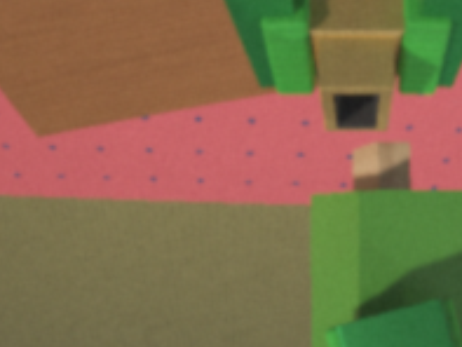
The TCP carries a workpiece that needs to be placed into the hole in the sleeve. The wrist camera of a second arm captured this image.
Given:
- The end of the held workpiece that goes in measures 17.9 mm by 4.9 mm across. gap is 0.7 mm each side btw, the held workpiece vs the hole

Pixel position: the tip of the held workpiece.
(379, 146)

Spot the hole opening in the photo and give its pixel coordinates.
(356, 112)

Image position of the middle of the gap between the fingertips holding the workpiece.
(380, 313)

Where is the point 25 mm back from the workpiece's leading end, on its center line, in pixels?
(380, 303)

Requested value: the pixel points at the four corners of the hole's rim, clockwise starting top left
(335, 94), (377, 94), (374, 128), (338, 128)

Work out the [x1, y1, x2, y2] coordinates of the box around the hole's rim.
[335, 94, 377, 128]

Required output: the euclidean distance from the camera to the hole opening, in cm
11.6 cm

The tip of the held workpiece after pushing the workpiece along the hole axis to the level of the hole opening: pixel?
(379, 106)

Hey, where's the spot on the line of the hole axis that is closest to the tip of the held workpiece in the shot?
(356, 151)

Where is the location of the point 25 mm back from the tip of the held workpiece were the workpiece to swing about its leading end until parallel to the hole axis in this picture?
(380, 305)

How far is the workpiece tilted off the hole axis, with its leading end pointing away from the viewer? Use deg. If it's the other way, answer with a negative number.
-9.4

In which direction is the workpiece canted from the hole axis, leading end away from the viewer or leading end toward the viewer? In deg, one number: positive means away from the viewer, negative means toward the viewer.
-9.4

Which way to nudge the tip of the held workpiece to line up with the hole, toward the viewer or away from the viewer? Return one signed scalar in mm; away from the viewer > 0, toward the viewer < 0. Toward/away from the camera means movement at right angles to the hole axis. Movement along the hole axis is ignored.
3.5

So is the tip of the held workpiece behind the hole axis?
no

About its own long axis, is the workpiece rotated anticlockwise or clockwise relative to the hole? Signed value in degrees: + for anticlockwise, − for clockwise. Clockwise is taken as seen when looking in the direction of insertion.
-12.1
